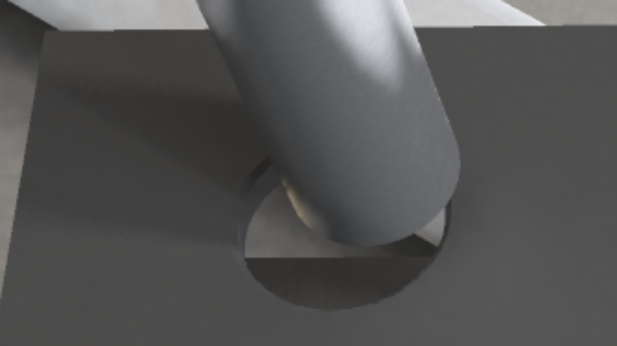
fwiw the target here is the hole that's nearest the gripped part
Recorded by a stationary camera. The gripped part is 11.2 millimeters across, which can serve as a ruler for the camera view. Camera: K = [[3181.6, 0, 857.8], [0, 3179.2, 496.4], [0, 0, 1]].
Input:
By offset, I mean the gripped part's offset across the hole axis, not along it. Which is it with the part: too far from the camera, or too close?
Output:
Too far from the camera, 1.2 mm.
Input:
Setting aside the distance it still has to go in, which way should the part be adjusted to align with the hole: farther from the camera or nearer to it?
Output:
Nearer
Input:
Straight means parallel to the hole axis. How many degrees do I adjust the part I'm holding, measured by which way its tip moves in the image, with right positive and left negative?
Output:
-4°
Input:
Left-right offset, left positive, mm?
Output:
-2.9 mm
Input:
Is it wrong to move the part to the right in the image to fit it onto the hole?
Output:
Yes
